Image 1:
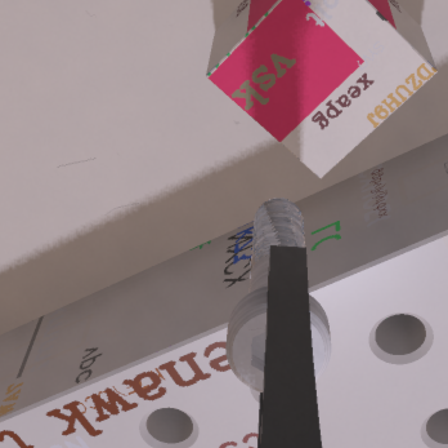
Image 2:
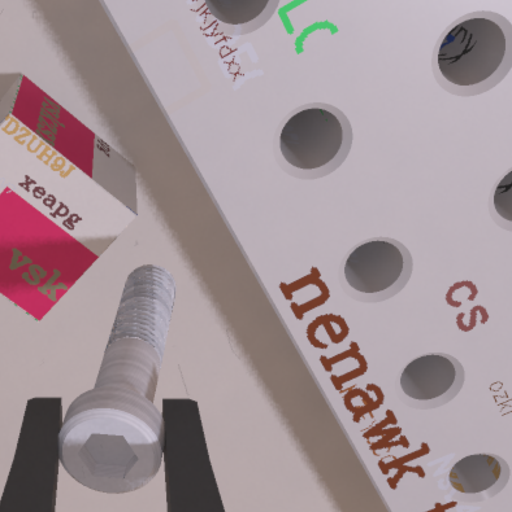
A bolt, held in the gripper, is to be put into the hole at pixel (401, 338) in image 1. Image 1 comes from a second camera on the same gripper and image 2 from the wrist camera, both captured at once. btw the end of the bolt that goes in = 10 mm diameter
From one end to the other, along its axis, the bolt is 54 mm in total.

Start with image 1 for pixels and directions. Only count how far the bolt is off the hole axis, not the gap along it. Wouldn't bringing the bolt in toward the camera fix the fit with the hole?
No
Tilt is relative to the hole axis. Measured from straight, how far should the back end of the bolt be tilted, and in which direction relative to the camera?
8°, away from the camera
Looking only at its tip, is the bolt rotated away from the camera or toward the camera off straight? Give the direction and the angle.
Away from the camera, 8°
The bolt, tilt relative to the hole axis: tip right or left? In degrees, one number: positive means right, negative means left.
-1
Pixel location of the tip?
(278, 220)
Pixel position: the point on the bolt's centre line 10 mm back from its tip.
(278, 239)
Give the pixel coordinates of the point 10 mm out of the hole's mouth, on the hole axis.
(406, 367)
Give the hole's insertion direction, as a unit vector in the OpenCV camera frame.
[0.03, -0.55, 0.83]
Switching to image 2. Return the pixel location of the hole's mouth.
(312, 141)
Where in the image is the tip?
(151, 286)
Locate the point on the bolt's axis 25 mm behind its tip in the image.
(134, 353)
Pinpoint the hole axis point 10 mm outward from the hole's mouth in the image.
(322, 161)
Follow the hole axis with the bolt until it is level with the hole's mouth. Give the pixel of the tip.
(151, 284)
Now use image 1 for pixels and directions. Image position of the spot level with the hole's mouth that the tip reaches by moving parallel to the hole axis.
(278, 218)
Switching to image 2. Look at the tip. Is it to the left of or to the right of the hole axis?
Left
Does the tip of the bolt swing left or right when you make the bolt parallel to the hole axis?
Left
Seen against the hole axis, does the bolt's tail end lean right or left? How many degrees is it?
8° left
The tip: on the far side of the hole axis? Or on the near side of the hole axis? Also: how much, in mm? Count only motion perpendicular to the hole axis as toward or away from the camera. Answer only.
19.1 mm to the far side
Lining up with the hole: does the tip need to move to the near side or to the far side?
Near side
